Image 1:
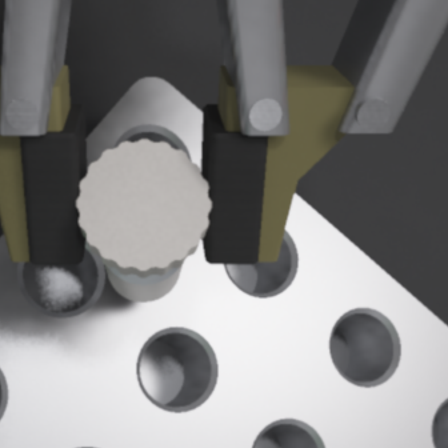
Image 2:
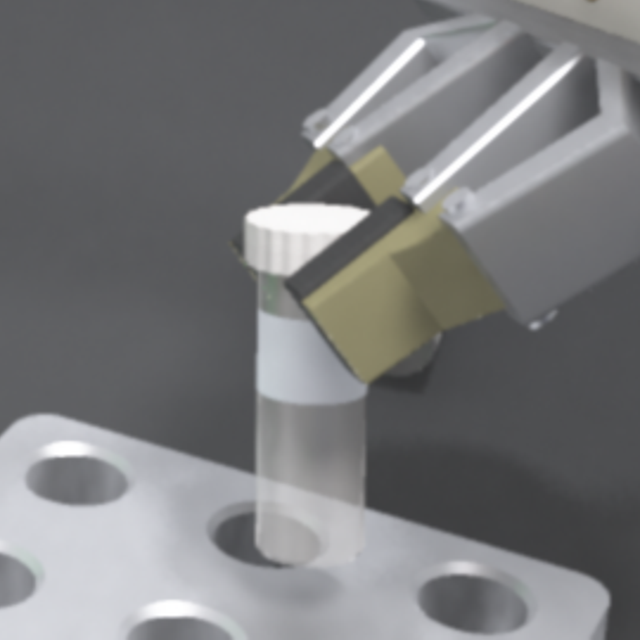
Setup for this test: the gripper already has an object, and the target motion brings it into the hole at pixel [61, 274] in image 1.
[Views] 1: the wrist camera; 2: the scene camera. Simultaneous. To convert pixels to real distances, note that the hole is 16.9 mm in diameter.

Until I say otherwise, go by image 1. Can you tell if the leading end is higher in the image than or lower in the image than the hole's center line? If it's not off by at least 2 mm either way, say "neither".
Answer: neither

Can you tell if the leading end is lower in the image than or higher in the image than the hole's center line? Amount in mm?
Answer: Higher, 1.1 mm
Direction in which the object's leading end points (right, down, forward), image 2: [0.01, 0.99, 0.13]
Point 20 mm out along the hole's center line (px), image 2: (278,423)

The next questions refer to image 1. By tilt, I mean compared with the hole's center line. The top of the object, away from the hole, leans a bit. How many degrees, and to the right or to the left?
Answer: 14° to the left

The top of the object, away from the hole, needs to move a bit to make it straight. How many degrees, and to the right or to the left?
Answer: 14° to the right
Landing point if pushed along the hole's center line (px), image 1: (135,272)
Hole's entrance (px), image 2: (268,533)

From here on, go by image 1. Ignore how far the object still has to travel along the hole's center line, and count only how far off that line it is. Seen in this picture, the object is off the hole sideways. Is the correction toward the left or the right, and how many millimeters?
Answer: Toward the left, 16.8 mm

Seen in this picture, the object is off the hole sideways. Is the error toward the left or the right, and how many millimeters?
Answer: Toward the right, 16.8 mm
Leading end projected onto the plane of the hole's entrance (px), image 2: (305,593)
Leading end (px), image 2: (309,551)
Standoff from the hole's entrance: 7.6 mm
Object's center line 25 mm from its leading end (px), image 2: (311,391)
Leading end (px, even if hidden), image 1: (143,266)

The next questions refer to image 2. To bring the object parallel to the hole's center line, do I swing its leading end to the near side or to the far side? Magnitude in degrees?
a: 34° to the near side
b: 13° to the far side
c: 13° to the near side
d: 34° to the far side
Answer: b
